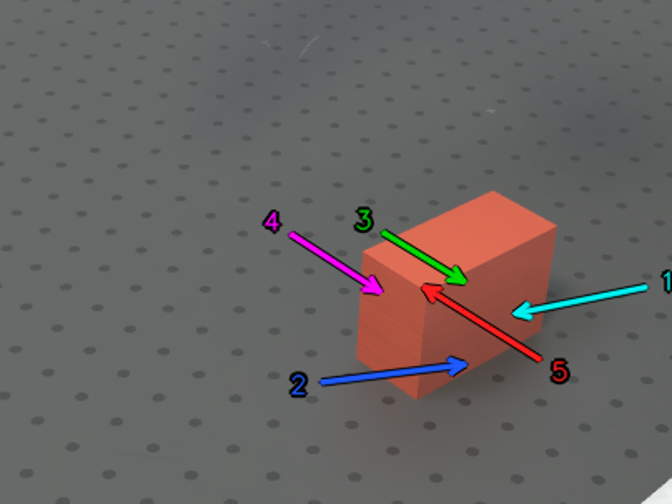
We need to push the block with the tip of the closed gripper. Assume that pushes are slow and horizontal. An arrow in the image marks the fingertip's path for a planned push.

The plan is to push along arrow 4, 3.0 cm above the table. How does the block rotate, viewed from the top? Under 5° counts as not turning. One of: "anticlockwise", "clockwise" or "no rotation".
anticlockwise
